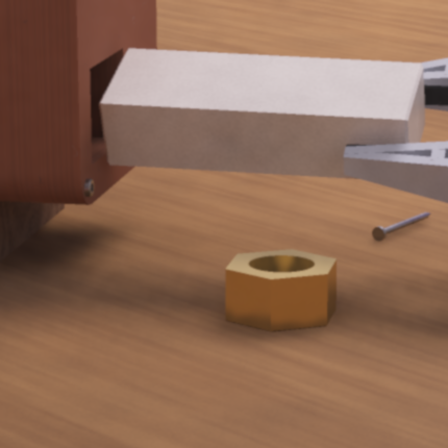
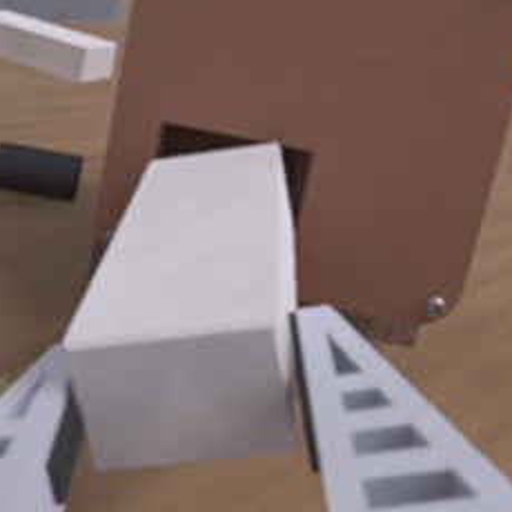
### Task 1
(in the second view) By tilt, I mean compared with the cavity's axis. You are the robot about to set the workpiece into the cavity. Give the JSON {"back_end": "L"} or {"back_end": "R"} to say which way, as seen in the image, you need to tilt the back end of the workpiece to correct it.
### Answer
{"back_end": "R"}
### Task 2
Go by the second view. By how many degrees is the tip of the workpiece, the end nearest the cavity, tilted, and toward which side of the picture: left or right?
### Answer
2° to the right
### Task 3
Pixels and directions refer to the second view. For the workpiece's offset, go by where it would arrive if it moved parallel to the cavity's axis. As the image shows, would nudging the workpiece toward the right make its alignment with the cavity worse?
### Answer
No
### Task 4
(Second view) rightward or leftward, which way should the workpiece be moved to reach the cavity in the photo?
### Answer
rightward
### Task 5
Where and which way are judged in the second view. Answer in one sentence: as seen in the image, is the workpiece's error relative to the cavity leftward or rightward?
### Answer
Its error is leftward.
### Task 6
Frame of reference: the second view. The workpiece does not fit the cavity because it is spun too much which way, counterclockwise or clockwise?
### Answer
counterclockwise
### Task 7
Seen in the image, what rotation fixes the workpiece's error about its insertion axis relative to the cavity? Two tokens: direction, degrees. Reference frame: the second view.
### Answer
clockwise 21
